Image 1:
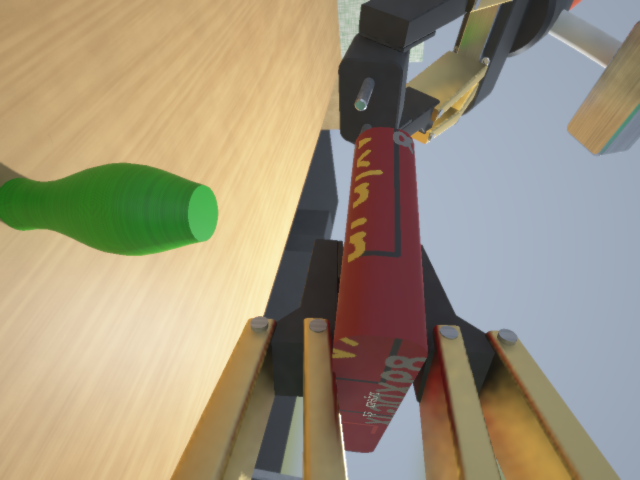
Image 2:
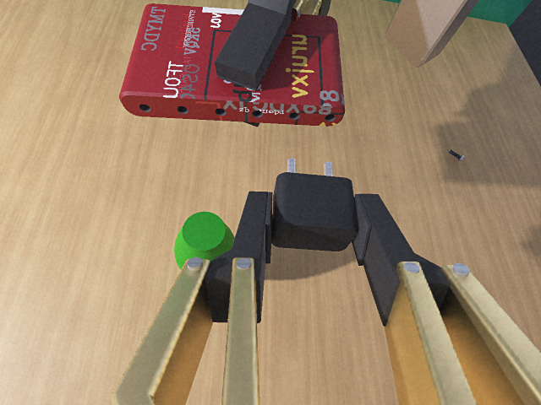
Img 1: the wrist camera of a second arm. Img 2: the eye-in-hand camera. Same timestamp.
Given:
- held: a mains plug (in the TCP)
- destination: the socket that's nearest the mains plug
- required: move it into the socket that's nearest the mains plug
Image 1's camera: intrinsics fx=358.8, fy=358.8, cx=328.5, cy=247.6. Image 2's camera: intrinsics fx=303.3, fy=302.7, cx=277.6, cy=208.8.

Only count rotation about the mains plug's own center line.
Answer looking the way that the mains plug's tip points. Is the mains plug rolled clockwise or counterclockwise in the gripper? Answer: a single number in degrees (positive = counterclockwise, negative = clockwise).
-7
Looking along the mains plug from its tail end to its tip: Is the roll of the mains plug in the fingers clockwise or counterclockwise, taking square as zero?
Clockwise
